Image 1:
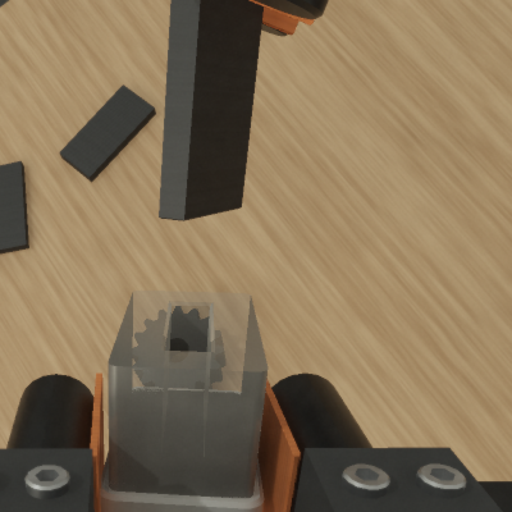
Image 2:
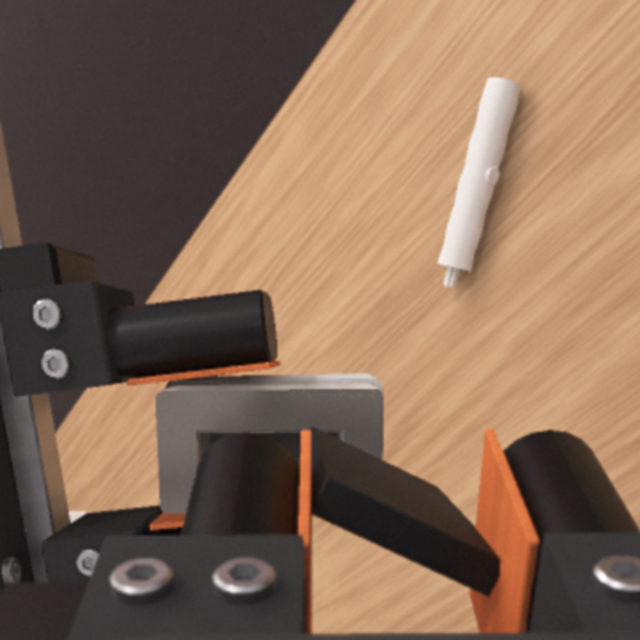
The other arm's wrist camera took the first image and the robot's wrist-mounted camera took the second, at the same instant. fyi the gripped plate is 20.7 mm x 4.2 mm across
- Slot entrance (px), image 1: x=189, y=324
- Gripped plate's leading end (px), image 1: x=202, y=213
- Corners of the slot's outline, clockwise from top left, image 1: x=171, y=302, x=210, y=303, x=211, y=350, x=164, y=349
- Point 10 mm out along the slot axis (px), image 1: x=193, y=254
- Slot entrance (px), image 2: x=270, y=452
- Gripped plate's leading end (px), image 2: x=369, y=469
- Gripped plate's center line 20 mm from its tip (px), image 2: x=384, y=494
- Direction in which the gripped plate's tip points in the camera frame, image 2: [-0.02, -0.25, 0.97]
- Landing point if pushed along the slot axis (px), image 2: x=363, y=458
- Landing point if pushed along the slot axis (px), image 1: x=197, y=296

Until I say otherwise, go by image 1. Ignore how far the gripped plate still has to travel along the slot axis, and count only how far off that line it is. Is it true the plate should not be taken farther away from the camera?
Yes

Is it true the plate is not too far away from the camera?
No

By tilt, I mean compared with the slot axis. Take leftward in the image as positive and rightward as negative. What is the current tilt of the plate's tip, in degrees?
2°

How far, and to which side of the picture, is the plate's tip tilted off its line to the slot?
2° to the left

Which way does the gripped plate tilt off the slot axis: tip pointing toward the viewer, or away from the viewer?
Toward

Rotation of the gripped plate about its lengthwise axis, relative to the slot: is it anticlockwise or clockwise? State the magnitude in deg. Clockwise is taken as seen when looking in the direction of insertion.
Clockwise, 26 deg

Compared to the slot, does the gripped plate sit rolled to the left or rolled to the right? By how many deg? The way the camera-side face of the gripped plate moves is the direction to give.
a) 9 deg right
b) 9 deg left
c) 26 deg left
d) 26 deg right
c

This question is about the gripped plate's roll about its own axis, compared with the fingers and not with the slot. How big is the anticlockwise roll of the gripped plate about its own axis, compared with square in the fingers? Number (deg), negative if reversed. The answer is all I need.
-26
